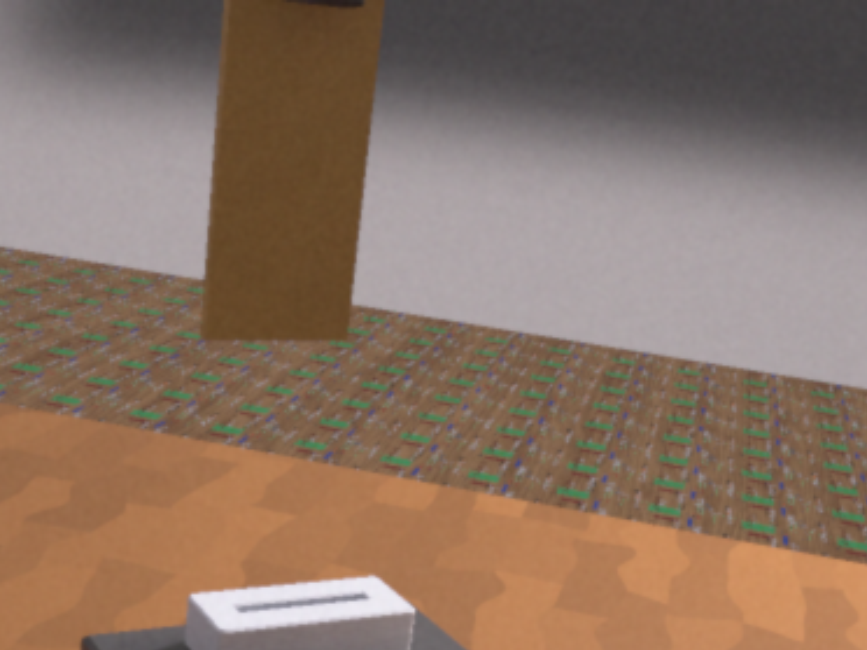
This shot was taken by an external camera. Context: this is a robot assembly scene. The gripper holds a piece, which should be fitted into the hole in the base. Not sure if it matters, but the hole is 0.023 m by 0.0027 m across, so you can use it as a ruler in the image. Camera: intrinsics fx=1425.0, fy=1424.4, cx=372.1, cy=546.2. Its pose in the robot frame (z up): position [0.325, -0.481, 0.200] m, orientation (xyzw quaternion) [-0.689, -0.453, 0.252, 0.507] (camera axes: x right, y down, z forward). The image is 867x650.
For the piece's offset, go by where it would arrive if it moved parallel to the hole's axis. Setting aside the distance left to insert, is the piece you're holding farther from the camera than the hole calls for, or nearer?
Nearer
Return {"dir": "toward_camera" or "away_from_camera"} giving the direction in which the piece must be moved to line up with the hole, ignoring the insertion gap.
{"dir": "away_from_camera"}
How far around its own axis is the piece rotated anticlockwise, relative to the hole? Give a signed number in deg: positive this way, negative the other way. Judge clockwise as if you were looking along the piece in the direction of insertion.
-2
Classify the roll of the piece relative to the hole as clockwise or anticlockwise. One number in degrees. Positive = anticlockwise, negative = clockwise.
-2
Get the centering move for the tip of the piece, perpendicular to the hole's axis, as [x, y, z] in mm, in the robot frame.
[0.4, 9.0, 0.0]
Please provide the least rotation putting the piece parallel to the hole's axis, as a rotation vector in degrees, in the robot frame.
[0, 0, 0]
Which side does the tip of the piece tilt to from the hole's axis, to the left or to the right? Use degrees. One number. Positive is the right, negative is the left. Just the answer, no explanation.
0
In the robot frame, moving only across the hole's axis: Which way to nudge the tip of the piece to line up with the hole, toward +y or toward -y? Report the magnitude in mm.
9.0 mm +y
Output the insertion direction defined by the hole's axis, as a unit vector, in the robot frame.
[0.00, 0.00, -1.00]
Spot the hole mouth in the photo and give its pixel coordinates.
(303, 601)
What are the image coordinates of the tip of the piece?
(275, 339)
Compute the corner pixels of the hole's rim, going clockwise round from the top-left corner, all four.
(234, 604), (362, 591), (369, 598), (240, 611)
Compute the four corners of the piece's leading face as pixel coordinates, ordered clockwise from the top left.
(200, 337), (341, 337), (347, 341), (205, 341)
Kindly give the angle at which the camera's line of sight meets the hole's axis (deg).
66
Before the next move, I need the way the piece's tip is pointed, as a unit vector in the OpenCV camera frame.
[-0.11, 0.93, 0.36]
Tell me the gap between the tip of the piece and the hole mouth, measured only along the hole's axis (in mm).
43.4
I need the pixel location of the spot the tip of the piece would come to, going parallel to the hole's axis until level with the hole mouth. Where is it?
(251, 605)
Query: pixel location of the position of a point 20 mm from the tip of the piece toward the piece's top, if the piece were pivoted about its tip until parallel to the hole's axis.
(287, 202)
